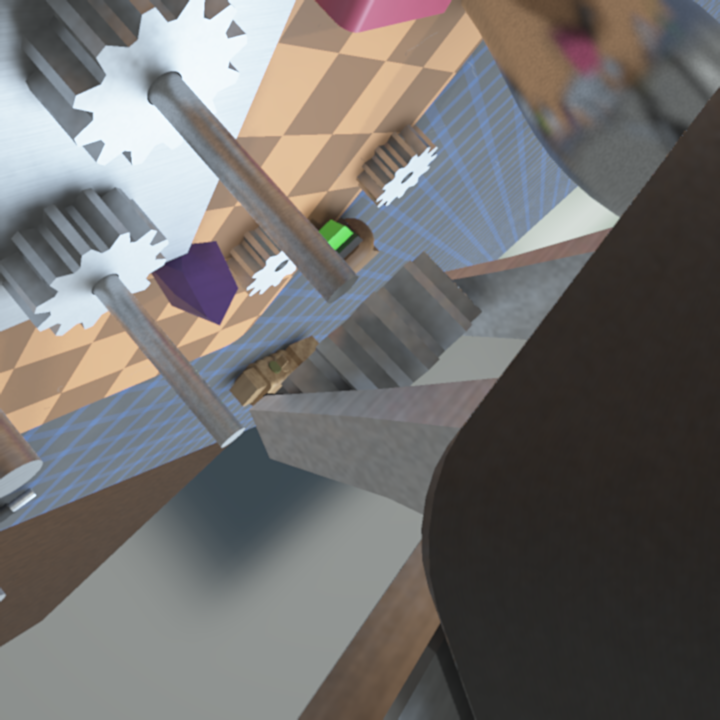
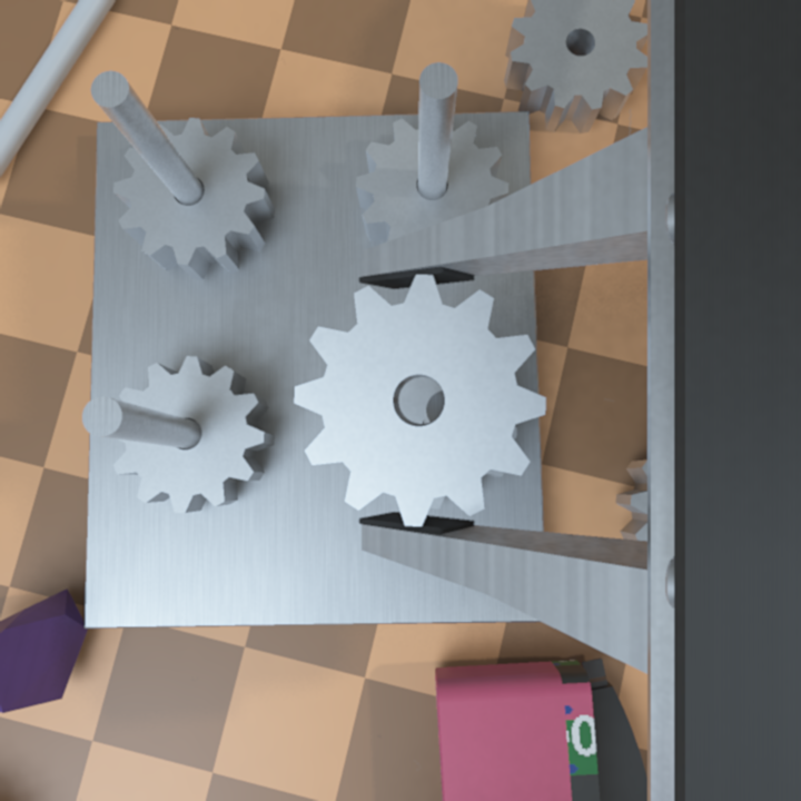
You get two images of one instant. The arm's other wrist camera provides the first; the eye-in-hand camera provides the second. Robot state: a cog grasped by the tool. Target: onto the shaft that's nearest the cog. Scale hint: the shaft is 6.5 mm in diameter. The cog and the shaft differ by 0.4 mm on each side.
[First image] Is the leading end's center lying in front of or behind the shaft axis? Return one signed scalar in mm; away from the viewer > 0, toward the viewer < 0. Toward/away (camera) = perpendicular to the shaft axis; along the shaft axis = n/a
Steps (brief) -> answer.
Leading end at (346, 327), shaft at (343, 289)
Gap along the axis ≈ 4.5 mm
Pushed straight on, it lands at (328, 306)
Its miss has a component of 2.5 px away from the viewer
Scale that way ≈ 1.27 px/mm
Offset = 2.5 / 1.27 = 2.0 mm
So: 2.0

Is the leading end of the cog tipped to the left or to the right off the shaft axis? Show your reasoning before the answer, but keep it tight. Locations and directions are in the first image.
Leading end at (346, 327)
10 mm back along its center line: (389, 372)
If it were straight, that would be at (387, 373)
The difference has a component of 2.6 px to the right
At about 6.25 px/mm, that's 2.6 / 6.25 = 0.4 mm
Its tail end leans asin(0.4 / 10) = 2° that way, so its leading end points to the left
So: Left

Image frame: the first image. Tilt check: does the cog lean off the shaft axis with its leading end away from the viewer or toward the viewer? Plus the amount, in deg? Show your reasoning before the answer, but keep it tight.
Leading end at (346, 327)
10 mm back along its center line: (389, 372)
If it were straight, that would be at (387, 373)
The difference has a component of 0.5 px away from the viewer
At about 0.46 px/mm, that's 0.5 / 0.46 = 1.1 mm
Its tail end leans asin(1.1 / 10) = 6° that way, so its leading end points toward the viewer
So: 6 deg toward

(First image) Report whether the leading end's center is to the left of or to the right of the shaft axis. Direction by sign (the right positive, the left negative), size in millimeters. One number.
-3.6
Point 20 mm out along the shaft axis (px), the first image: (427, 384)
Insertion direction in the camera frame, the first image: [-0.65, -0.75, 0.11]
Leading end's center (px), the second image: (422, 400)
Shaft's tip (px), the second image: (446, 410)
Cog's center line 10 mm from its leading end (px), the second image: (419, 400)
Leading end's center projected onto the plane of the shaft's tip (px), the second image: (421, 403)

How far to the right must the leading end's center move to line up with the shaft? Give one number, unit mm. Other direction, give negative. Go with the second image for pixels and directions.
3.9

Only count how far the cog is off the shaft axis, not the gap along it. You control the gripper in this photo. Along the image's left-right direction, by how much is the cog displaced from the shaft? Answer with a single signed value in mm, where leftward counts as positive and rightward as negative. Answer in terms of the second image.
+3.9 mm
